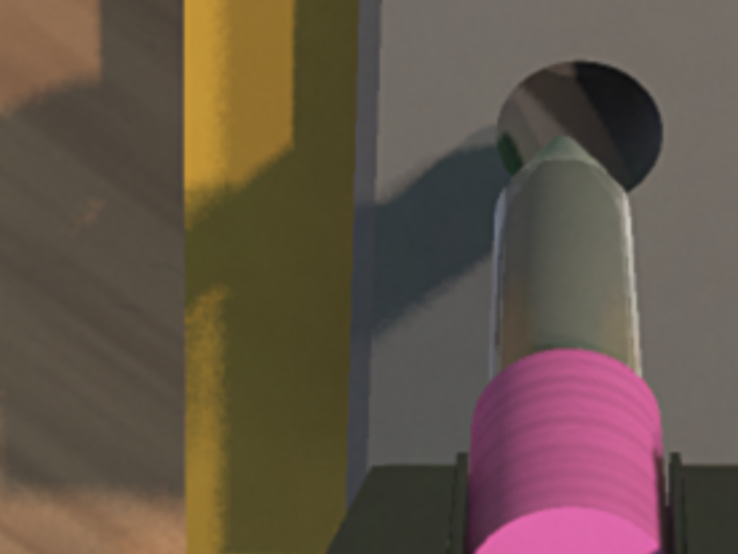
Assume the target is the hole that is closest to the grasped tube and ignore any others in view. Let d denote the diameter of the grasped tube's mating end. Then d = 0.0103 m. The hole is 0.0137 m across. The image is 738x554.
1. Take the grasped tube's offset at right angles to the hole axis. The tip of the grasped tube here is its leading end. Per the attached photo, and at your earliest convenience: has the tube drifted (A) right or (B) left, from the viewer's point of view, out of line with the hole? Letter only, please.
B
